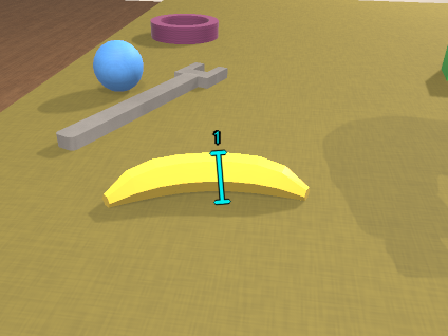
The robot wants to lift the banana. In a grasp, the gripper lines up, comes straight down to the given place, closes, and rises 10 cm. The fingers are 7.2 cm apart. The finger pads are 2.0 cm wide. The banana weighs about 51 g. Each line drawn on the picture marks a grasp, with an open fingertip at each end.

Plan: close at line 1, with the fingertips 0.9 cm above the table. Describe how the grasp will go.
It's held firmly, and lifts cleanly.
